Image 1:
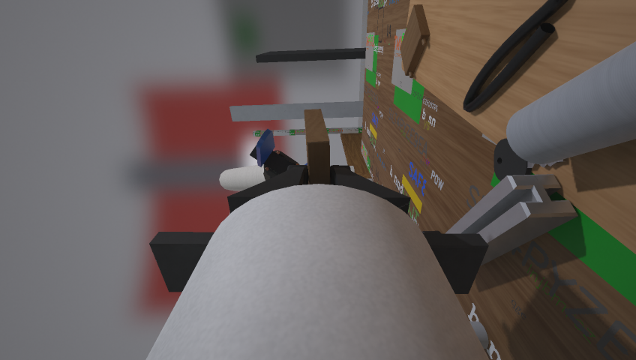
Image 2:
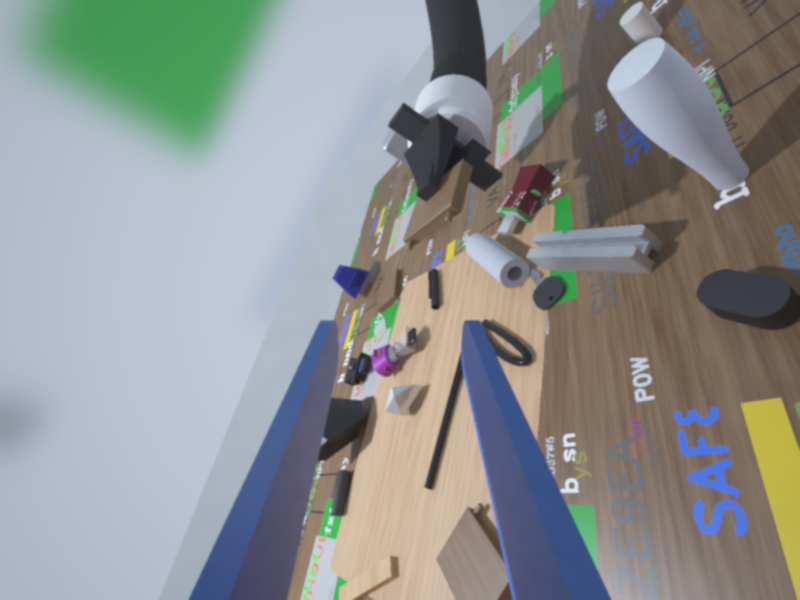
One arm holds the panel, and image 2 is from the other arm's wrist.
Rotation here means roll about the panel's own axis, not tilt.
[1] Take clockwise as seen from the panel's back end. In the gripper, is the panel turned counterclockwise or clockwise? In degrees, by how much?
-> counterclockwise, 2°

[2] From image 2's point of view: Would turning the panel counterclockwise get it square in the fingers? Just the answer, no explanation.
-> yes

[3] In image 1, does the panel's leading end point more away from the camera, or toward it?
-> away

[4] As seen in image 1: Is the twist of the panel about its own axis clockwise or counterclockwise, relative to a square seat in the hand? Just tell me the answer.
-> counterclockwise

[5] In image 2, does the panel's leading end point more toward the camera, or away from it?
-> toward
